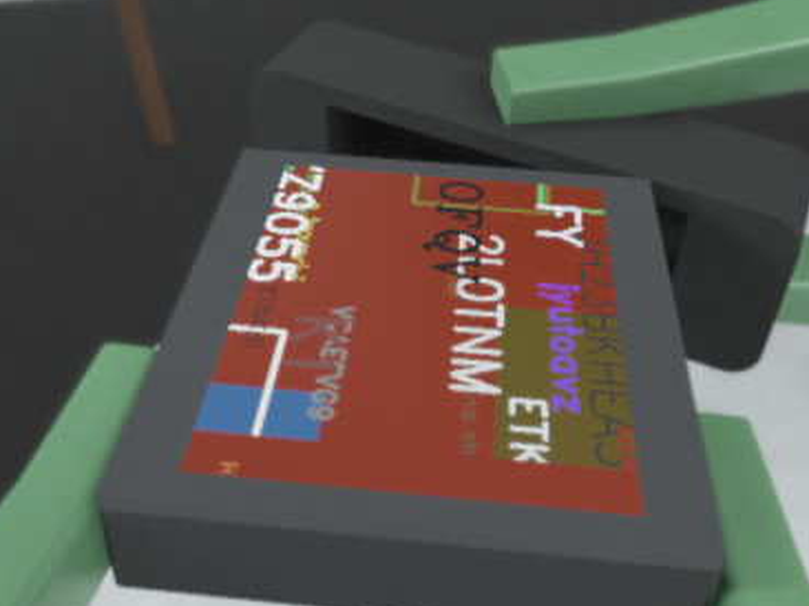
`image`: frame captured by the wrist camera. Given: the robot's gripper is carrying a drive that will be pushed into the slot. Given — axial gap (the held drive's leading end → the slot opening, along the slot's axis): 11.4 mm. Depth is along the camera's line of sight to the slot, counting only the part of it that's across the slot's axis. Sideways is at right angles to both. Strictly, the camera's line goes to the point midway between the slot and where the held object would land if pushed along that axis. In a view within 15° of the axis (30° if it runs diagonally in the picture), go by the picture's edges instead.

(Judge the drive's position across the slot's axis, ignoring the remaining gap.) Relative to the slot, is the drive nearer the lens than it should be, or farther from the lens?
Nearer
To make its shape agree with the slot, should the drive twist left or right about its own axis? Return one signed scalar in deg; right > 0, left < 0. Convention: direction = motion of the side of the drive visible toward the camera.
1
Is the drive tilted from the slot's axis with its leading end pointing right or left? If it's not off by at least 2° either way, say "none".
Left
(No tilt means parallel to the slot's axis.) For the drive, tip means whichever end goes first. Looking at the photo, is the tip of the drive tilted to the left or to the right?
To the left.
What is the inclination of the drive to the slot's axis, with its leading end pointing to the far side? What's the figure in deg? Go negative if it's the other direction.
11
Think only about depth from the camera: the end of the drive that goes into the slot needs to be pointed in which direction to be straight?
Toward the camera
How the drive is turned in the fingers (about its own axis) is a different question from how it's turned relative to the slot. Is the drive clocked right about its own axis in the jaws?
No
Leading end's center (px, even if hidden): [441, 199]
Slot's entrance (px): [491, 193]
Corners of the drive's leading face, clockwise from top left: [251, 150], [641, 180], [628, 247], [256, 217]
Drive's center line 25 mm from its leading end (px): [431, 298]
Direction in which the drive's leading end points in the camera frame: [0.09, -0.54, 0.83]
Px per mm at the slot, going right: 5.7
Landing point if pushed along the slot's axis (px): [467, 163]
